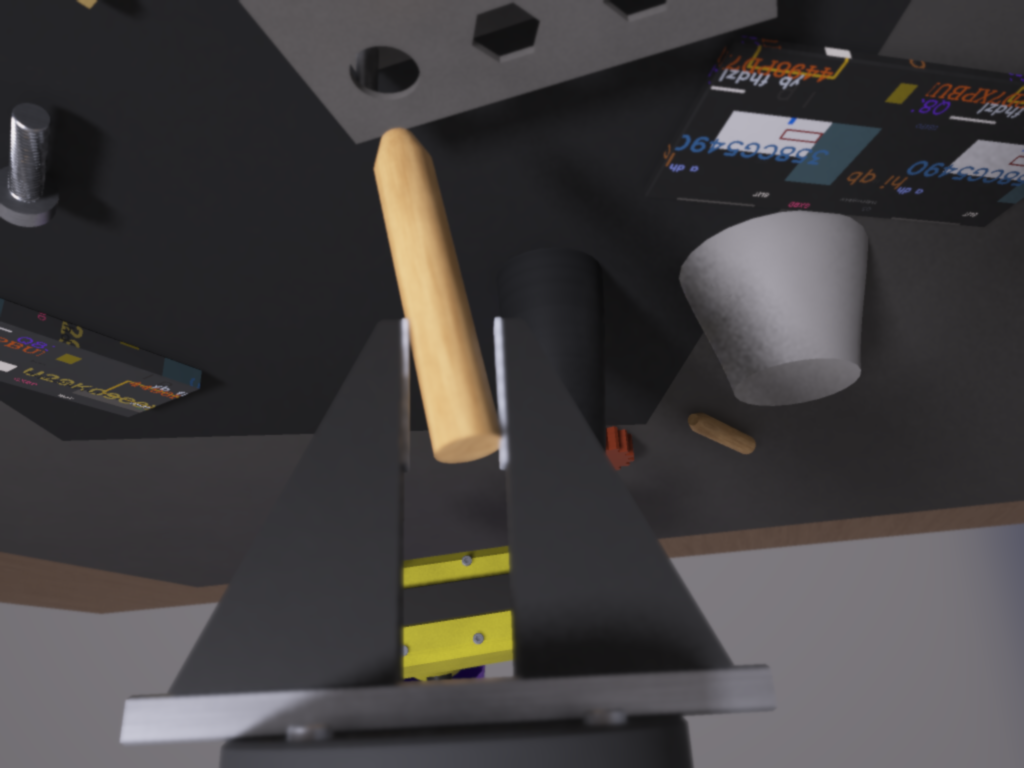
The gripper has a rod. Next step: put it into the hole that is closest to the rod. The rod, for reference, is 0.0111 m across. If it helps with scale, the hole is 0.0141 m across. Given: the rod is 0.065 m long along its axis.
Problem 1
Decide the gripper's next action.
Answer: Tilt the rod's rear end 10.4 deg left and 3.8 deg to the far side, pivoting on its tip. Shift the rod 2.7 mm left. Then slide it straight in.
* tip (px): [397, 140]
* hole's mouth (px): [385, 73]
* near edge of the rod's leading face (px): [397, 128]
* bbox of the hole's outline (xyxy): [349, 45, 420, 99]
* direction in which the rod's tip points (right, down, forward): [-0.24, -0.88, 0.41]
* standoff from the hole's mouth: 16.2 mm
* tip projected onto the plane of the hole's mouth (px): [398, 77]
